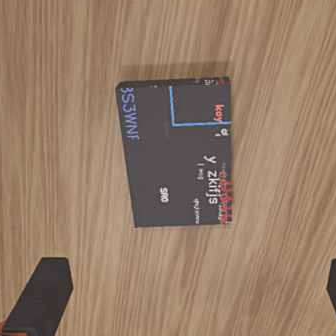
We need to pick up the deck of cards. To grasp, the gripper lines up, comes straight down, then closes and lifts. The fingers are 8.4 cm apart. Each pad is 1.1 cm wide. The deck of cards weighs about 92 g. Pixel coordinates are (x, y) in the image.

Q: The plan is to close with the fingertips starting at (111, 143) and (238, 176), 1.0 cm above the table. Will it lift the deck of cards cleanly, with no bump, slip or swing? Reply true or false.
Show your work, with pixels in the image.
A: Way in: clear.
The fingers overlap it by 0.8 cm from their tips.
Width at the pads: 7.2 cm
Once gripped, the pads press on it about 15° from head-on.
Weight: about 92 g
Center of mass: (179, 156), 0.3 cm horizontally from the middle of where it's gripped
The pads can hold that.
Answer: true
